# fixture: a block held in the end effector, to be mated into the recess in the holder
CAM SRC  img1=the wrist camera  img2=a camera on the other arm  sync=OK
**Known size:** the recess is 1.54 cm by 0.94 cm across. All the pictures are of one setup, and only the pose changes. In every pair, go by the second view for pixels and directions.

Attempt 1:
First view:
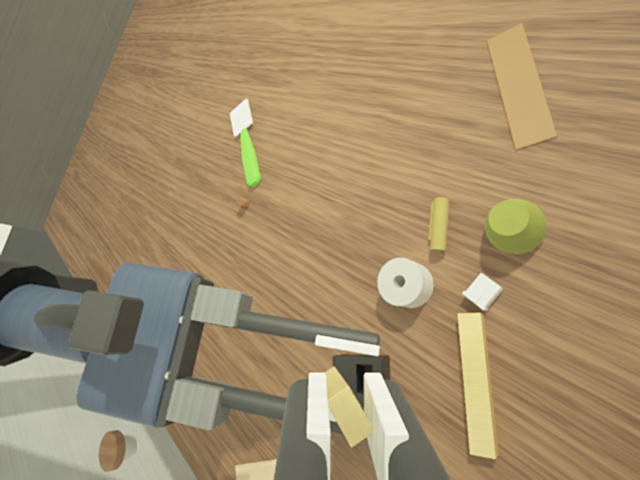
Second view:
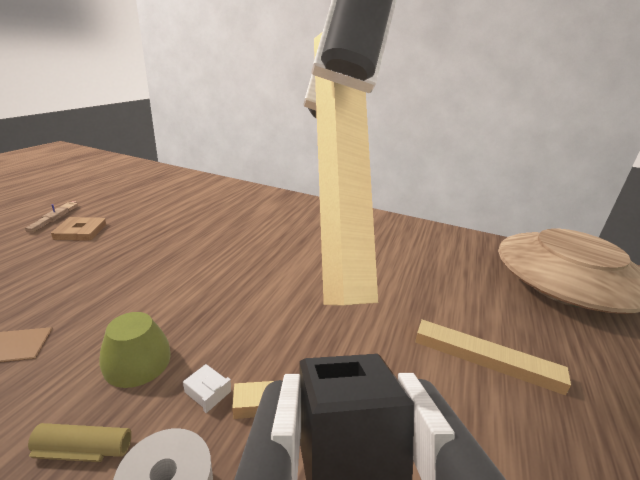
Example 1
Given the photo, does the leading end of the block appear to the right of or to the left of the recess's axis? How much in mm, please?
3.2 mm right
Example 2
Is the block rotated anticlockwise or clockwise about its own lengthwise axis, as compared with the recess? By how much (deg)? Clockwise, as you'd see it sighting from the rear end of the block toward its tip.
32° anticlockwise
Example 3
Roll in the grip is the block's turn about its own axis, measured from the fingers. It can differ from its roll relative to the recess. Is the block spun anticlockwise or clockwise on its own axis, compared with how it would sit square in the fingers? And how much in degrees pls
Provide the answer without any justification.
32° anticlockwise
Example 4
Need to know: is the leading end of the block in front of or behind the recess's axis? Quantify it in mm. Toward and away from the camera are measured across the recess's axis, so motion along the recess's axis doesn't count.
10.7 mm in front
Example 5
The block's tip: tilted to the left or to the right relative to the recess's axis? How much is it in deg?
4° right

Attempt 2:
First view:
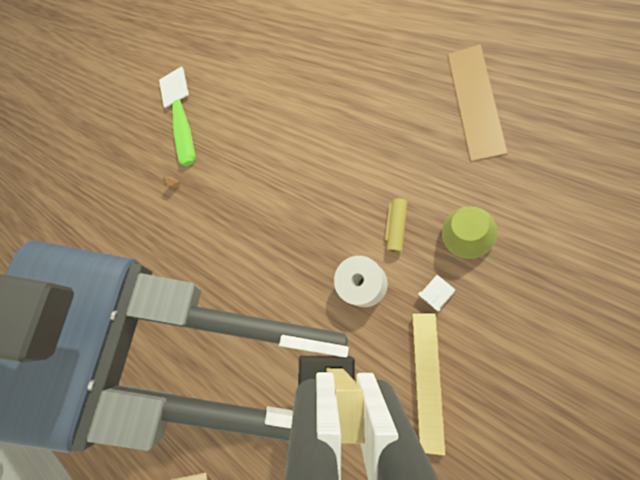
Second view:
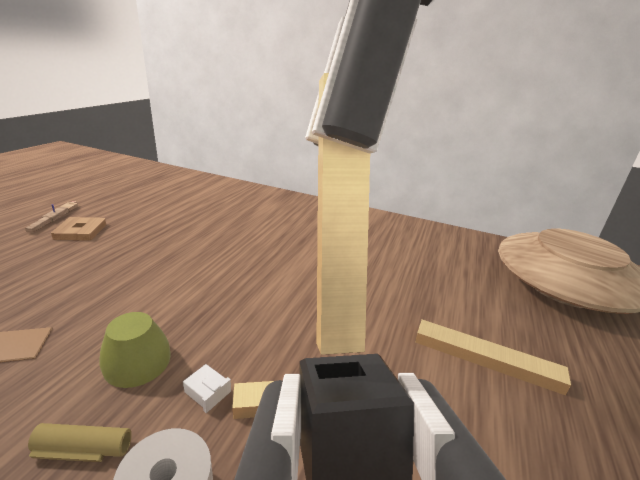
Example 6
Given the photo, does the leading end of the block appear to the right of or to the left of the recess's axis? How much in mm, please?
0.0 mm
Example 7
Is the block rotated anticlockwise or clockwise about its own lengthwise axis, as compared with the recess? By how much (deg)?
0°
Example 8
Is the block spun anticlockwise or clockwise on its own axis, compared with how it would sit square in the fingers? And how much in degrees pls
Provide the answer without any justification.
0°
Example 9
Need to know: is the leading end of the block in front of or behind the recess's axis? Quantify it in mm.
0.0 mm
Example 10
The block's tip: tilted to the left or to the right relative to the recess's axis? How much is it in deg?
0°

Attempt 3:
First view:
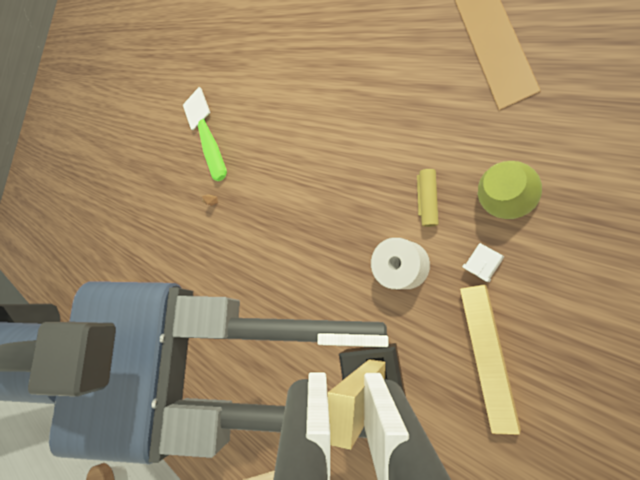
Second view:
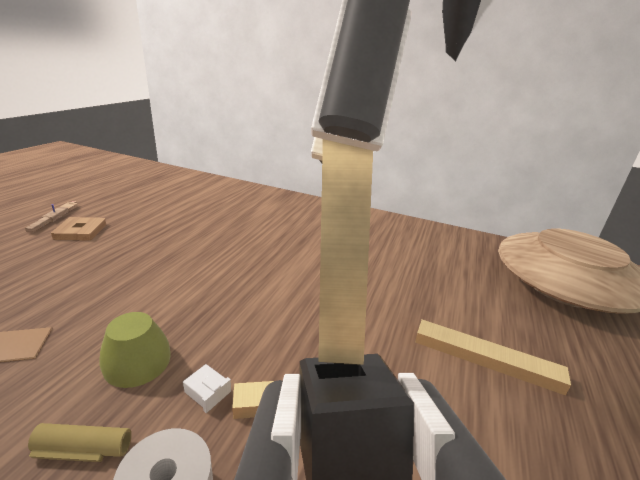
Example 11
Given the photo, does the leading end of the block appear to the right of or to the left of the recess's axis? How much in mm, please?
0.4 mm right
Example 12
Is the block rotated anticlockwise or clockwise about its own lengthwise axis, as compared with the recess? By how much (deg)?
14° clockwise
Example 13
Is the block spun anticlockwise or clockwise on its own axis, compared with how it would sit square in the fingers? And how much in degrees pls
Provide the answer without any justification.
5° clockwise
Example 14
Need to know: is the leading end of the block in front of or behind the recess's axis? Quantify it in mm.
0.2 mm in front
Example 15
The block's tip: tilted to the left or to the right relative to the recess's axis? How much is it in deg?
1° left
